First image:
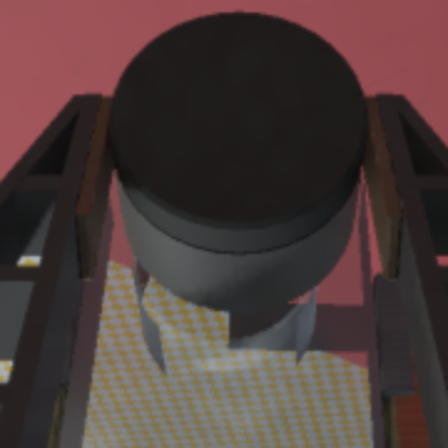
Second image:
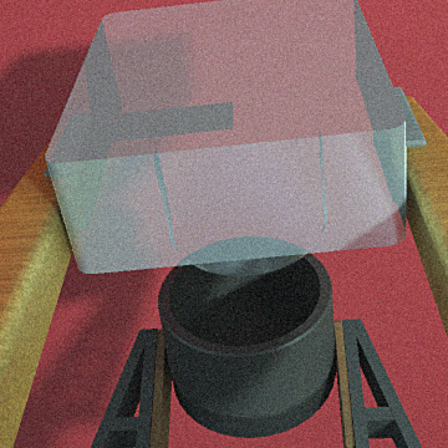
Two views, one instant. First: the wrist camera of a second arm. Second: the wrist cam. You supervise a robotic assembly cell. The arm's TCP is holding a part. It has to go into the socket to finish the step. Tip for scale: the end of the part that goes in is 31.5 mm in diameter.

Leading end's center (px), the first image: (224, 252)
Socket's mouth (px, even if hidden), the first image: (238, 198)
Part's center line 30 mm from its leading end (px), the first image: (229, 337)
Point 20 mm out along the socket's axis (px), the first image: (238, 261)
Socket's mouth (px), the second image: (244, 289)
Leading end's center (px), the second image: (248, 224)
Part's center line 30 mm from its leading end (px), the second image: (229, 92)
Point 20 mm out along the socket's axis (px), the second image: (235, 211)
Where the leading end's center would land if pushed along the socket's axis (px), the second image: (255, 288)
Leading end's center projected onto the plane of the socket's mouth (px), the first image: (224, 198)

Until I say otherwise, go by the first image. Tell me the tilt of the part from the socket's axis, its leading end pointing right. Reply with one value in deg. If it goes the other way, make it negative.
-1

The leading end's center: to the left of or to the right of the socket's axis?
Left

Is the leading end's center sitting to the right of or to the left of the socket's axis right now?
Left

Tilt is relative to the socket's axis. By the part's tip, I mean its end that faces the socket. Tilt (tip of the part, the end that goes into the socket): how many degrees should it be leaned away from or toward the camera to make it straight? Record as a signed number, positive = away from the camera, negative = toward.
-2°

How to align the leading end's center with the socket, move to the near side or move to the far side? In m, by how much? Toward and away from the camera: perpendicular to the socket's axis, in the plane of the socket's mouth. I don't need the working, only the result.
Far side, 0.0001 m

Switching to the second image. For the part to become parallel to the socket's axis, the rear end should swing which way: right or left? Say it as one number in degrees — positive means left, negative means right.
-1
